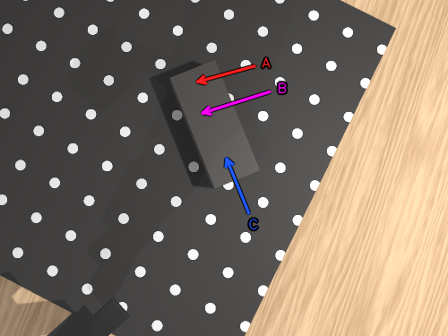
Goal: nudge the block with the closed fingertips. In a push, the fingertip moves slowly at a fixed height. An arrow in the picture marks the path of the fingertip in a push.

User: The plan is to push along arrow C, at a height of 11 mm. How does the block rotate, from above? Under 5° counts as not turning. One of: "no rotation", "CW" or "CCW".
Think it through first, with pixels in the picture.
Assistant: The push goes from (248, 213) to (226, 158).
In the picture, it goes mostly up.
The center of mass is at (213, 125).
The push's line passes through the center of mass.
Pushing up, through the center of mass, slides it with almost no turn.
Answer: no rotation
